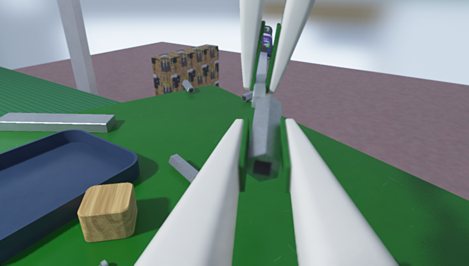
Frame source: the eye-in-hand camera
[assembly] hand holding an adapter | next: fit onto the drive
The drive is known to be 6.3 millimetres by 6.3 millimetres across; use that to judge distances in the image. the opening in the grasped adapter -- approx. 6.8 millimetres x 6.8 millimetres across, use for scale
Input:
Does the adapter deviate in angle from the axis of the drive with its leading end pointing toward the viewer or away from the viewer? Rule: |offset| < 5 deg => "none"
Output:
none
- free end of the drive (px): [258, 102]
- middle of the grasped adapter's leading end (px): [267, 106]
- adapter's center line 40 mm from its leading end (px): [263, 156]
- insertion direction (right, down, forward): [0.11, -0.51, 0.85]
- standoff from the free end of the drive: 3 mm
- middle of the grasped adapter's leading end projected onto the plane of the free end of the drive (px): [267, 104]
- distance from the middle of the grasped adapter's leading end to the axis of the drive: 5 mm
